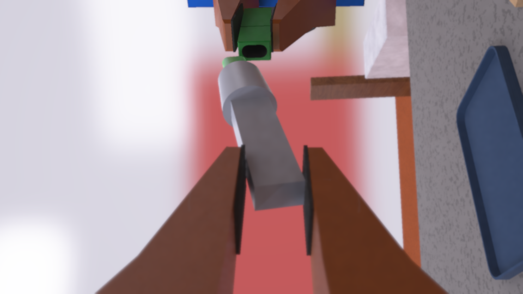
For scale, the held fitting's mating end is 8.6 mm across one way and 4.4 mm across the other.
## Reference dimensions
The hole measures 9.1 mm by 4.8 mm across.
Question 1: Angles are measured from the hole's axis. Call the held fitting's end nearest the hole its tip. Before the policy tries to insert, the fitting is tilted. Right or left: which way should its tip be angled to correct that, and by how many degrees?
Right, 12 degrees
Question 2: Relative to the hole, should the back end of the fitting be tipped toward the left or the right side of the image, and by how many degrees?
Toward the left side, 12 degrees
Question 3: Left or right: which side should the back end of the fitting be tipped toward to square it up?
Left
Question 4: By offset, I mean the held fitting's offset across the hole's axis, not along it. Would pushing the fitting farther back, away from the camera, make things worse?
Yes
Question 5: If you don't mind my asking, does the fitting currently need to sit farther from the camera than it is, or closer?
closer
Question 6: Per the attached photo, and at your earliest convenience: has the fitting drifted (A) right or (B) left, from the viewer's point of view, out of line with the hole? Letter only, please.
B
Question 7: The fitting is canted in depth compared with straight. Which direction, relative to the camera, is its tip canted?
Away from the camera
